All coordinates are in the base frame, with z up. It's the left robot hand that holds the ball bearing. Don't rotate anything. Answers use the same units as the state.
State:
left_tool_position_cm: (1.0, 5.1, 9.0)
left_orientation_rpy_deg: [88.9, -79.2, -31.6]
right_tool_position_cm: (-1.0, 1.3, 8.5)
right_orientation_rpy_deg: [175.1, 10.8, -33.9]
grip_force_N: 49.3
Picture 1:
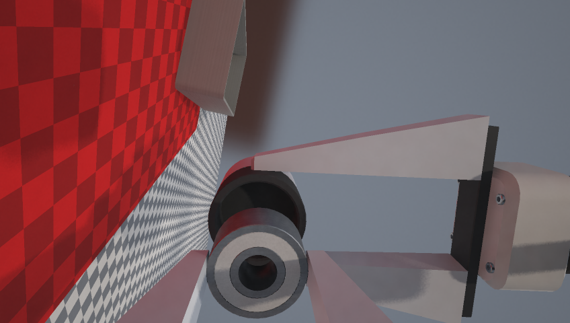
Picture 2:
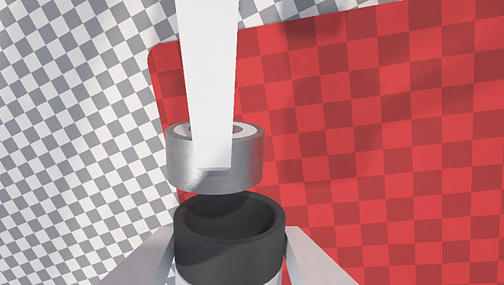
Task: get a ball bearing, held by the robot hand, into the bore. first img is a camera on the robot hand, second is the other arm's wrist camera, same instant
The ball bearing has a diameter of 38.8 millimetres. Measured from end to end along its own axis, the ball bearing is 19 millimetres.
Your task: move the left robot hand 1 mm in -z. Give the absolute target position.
(1.0, 5.1, 8.9)
